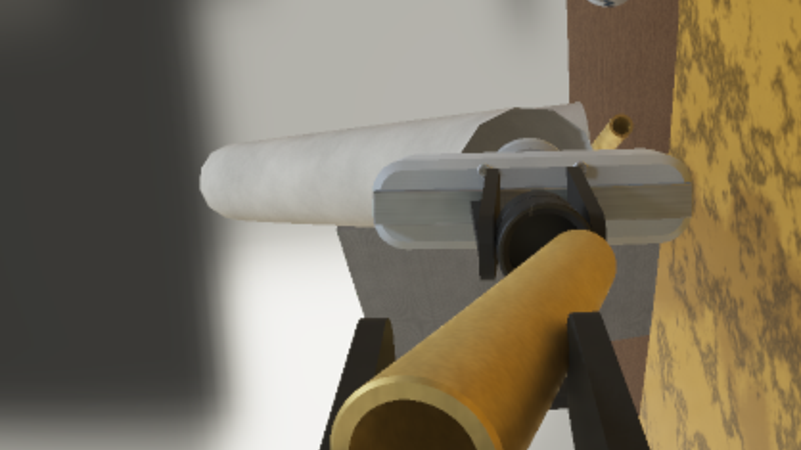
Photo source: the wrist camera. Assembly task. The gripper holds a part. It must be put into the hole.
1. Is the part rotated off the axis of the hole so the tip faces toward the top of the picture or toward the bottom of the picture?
down
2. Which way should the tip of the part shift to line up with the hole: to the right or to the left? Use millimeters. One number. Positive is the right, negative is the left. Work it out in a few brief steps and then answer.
Tip at [578, 266], hole at [547, 251]
Gap along the axis ≈ 6.7 mm
Pushed straight in, it lands at [575, 261]
Its miss has a component of 27.9 px to the right
Scale that way ≈ 4.32 px/mm
Offset = 27.9 / 4.32 = 6.5 mm
Answer: -6.5
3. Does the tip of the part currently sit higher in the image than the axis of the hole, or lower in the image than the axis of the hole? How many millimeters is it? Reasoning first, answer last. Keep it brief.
Tip at [578, 266], hole at [547, 251]
Gap along the axis ≈ 6.7 mm
Pushed straight in, it lands at [575, 261]
Its miss has a component of 9.4 px toward the bottom of the picture
Scale that way ≈ 4.26 px/mm
Offset = 9.4 / 4.26 = 2.2 mm
Answer: lower, 2.2 mm
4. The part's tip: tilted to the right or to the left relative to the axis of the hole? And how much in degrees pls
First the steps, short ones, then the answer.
Tip at [578, 266]
50 mm back along its center line: [537, 317]
If it were straight, that would be at [619, 327]
The difference has a component of 80.3 px to the left
At about 6.17 px/mm, that's 80.3 / 6.17 = 13.0 mm
Its rear end leans asin(13.0 / 50) = 15° that way, so its tip points to the right
Answer: right, 15°
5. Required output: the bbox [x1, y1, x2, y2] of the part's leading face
[542, 229, 615, 303]
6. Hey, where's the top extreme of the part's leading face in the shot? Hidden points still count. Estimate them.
[579, 229]
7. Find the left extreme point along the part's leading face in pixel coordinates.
[541, 265]
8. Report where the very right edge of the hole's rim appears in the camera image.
[585, 251]
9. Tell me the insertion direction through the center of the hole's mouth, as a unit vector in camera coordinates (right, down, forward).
[-0.02, -0.02, 1.00]
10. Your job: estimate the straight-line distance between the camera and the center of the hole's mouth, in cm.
18.2 cm
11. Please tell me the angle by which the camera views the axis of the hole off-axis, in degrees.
12°
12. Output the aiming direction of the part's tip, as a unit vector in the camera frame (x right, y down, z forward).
[0.24, 0.01, 0.97]
